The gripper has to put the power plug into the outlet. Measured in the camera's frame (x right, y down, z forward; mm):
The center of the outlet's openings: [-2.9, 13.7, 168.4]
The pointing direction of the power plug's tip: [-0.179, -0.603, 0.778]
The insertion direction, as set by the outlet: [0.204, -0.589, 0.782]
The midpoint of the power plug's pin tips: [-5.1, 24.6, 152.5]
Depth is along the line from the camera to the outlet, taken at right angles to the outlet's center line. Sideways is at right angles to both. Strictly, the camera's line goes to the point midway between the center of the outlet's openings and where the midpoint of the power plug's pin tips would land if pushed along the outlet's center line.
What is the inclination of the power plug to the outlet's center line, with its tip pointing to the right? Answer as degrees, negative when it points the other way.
-22
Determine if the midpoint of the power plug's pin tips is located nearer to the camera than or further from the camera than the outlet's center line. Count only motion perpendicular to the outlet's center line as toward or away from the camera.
nearer
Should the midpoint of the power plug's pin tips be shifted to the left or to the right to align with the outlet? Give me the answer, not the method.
left
